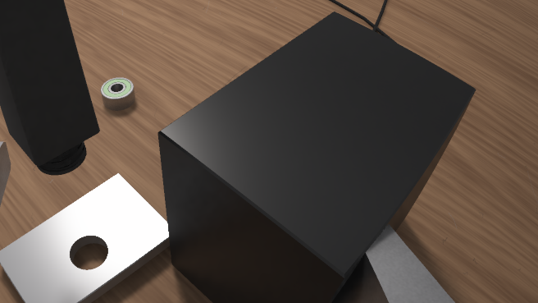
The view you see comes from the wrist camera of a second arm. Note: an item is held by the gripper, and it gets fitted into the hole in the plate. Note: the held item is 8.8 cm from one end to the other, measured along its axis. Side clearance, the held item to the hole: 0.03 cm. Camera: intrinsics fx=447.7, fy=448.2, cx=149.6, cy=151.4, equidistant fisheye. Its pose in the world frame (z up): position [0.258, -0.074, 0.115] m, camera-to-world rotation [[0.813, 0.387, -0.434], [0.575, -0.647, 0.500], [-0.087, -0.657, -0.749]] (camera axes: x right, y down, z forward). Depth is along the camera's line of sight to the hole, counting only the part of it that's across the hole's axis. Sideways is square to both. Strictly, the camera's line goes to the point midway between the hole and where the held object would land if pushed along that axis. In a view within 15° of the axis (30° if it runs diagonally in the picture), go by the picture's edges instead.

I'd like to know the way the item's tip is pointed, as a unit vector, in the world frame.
[0.07, -0.07, -0.99]
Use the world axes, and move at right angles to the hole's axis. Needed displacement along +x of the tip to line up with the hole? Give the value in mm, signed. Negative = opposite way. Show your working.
Move right ≈ -3.0 mm, along [0.52, 0.85, 0.00]
Move farther from the camera ≈ 6.1 mm, along [-0.85, 0.52, 0.00]
x: -3.0 × 0.52 + 6.1 × -0.85 = -6.7 mm
Answer: -6.7
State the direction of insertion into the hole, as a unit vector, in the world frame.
[0.00, 0.00, -1.00]
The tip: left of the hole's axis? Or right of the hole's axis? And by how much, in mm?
right, 3.0 mm
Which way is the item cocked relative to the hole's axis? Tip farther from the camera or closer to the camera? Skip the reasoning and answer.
closer
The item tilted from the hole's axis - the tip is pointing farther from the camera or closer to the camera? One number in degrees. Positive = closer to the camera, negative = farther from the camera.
6
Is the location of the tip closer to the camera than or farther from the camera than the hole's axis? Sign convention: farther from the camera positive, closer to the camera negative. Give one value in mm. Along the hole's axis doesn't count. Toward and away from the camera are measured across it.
-6.1
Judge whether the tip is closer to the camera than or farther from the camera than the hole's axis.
closer
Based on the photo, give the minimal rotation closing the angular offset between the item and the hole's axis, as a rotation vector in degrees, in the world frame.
[4, 4, 0]
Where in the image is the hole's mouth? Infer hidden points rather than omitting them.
(88, 252)
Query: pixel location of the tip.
(61, 157)
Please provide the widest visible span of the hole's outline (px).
39 px
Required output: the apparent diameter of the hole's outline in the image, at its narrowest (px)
34 px
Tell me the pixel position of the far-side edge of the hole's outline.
(82, 236)
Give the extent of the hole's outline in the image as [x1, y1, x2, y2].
[69, 235, 108, 269]
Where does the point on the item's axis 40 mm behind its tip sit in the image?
(24, 38)
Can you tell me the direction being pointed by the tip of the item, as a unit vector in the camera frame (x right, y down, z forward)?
[0.10, 0.73, 0.68]
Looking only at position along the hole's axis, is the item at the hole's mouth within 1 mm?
no
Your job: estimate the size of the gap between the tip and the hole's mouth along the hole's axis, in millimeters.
65.9 mm
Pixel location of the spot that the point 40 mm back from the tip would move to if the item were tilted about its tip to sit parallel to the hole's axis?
(23, 47)
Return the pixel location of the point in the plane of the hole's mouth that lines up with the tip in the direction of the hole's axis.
(100, 261)
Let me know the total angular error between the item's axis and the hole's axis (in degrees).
6°
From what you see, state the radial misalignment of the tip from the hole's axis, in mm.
6.8 mm
